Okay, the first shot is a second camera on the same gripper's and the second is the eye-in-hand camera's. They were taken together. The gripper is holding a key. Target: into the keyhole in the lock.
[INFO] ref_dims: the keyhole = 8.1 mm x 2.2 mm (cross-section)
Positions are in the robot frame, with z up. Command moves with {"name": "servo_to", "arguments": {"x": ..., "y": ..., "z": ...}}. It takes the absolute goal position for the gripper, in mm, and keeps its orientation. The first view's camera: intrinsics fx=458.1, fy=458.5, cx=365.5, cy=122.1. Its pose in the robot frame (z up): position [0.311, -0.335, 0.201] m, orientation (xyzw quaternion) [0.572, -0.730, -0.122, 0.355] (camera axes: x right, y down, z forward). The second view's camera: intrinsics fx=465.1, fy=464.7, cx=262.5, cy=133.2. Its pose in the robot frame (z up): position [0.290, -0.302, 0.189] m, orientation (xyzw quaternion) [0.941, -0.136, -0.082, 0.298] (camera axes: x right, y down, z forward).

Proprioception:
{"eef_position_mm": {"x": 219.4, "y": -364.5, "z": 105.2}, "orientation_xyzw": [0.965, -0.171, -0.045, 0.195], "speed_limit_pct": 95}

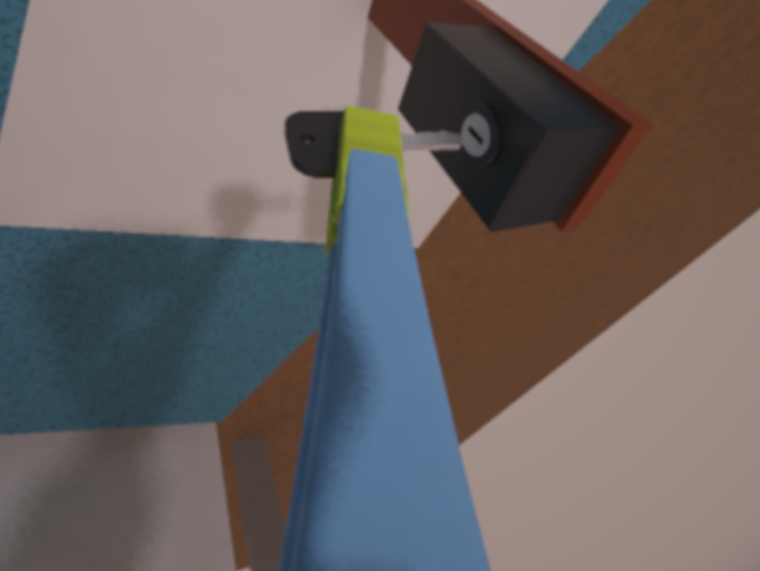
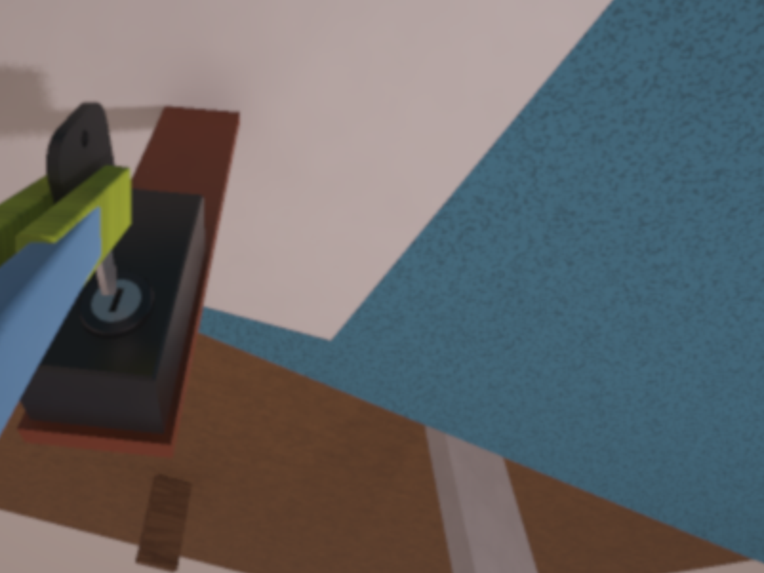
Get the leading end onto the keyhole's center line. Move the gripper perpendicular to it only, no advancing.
{"name": "servo_to", "arguments": {"x": 219.2, "y": -364.4, "z": 103.3}}
